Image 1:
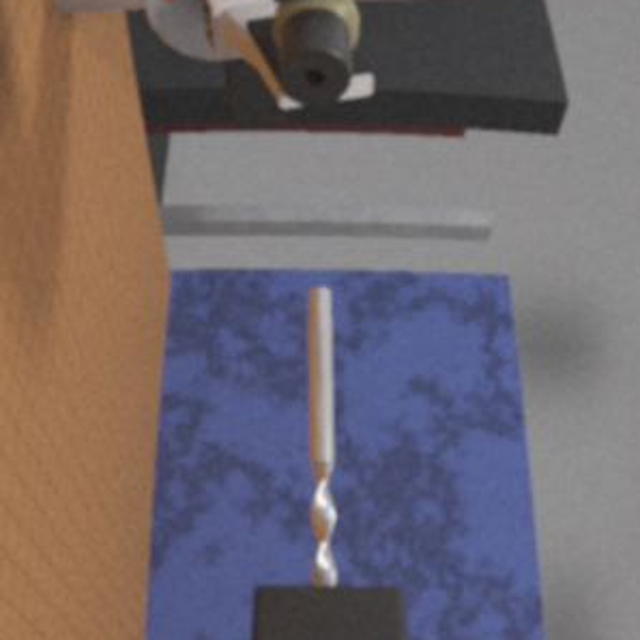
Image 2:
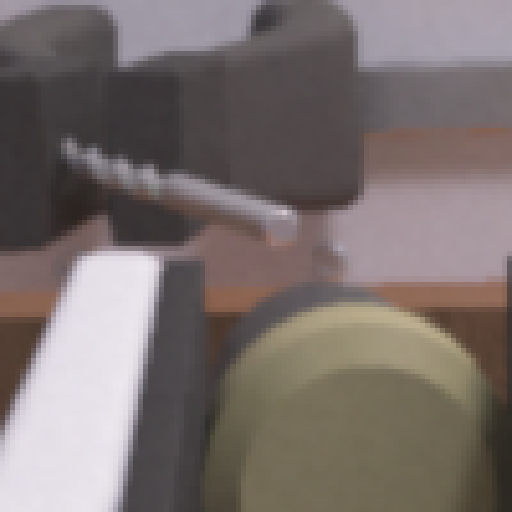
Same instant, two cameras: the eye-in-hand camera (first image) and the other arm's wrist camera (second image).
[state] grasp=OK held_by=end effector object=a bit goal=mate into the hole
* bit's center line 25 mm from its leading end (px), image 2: [175, 191]
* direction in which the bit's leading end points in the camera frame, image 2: [0.44, -0.06, -0.90]
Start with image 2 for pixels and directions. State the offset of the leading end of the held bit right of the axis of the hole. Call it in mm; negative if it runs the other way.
2.5
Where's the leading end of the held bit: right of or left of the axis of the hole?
right
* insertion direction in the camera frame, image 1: [-0.02, -0.87, 0.50]
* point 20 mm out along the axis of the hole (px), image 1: [312, 143]
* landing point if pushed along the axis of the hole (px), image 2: [361, 364]
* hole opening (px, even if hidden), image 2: [320, 393]
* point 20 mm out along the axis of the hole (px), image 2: [291, 331]
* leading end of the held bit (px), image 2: [282, 228]
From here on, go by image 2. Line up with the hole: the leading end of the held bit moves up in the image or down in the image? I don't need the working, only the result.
down
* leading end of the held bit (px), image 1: [319, 290]
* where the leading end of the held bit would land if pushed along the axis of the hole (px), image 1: [322, 67]
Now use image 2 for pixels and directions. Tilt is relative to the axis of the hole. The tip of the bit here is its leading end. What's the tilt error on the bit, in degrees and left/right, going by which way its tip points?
19° right
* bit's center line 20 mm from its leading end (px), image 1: [321, 427]
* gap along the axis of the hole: 56.7 mm
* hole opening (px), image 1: [314, 78]
